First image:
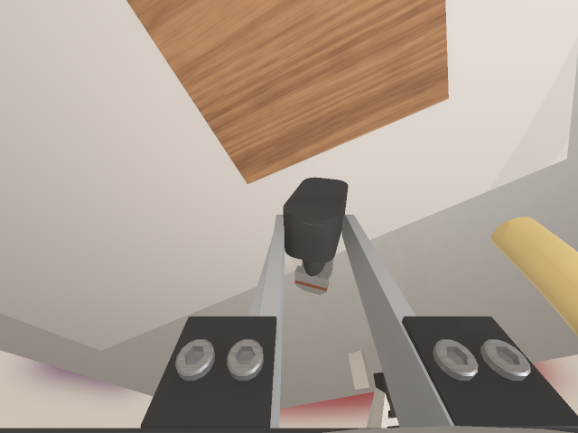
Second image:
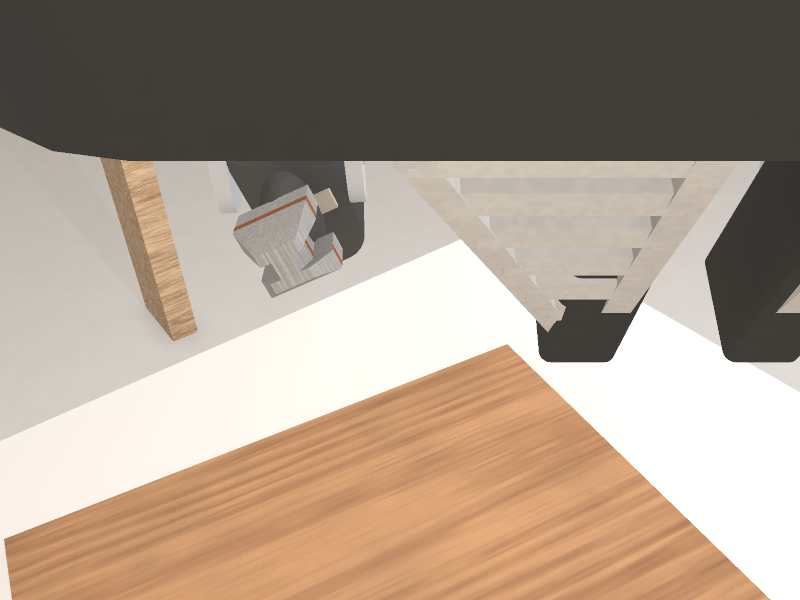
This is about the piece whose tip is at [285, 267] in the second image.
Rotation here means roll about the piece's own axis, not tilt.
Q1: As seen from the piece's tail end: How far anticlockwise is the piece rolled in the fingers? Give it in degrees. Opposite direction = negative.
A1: -20

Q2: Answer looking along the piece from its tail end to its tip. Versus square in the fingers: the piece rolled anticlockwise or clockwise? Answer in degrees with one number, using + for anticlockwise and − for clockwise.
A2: -20
